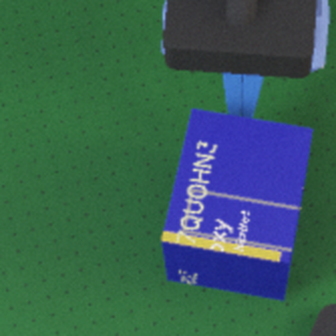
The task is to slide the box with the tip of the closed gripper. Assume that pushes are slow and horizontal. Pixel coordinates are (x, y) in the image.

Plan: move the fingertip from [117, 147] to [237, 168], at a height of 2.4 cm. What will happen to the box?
It slides, and turns clockwise by about 30° (seen from above).
